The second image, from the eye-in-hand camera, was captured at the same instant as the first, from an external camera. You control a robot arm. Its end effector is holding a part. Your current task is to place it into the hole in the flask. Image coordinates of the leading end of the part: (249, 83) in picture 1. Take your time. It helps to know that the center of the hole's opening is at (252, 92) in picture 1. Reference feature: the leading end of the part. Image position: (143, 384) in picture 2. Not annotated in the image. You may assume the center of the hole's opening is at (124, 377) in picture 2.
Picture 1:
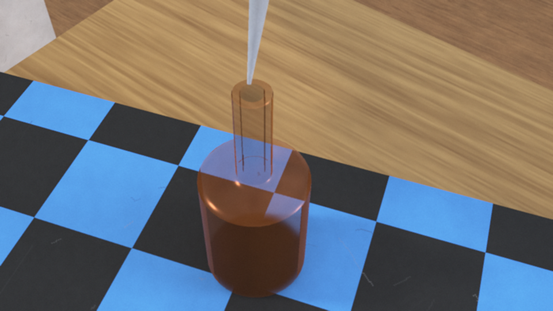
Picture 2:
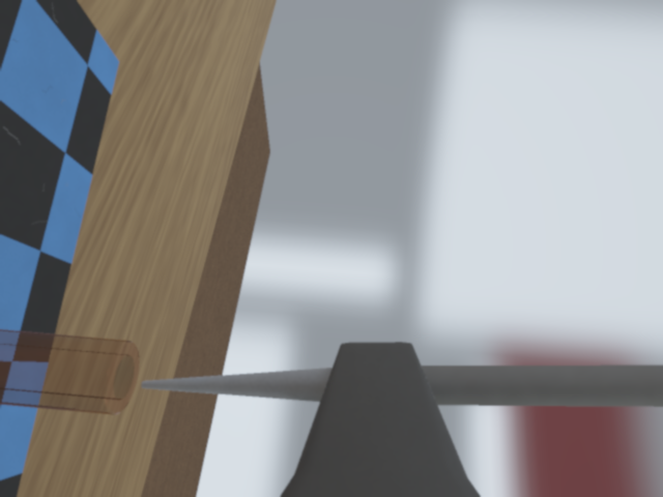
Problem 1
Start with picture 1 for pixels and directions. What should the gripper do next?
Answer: Swing the part's tail end 6 deg to the left and 3 deg toward the viewer, pivoting on its tip. Move the part 1.0 mm to the right. Then push it straight in.
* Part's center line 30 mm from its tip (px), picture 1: (257, 13)
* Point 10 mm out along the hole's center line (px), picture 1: (251, 72)
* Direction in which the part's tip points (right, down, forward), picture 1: [-0.12, 0.68, 0.73]
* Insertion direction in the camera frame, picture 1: [-0.01, 0.64, 0.77]
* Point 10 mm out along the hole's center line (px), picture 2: (170, 381)
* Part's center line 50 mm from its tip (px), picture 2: (378, 385)
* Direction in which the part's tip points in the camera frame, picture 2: [-1.00, 0.02, 0.09]
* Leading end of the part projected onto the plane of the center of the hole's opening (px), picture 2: (123, 382)
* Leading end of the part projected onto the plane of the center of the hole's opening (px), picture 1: (249, 91)
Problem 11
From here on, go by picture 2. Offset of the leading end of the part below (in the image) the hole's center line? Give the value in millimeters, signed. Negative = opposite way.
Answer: 1.2
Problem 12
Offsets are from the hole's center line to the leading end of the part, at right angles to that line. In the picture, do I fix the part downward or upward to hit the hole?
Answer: Fix it upward in the picture.
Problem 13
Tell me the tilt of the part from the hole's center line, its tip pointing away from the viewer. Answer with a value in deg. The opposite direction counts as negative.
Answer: 5
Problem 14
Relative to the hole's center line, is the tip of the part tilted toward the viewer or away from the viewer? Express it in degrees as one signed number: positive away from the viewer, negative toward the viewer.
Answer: 5
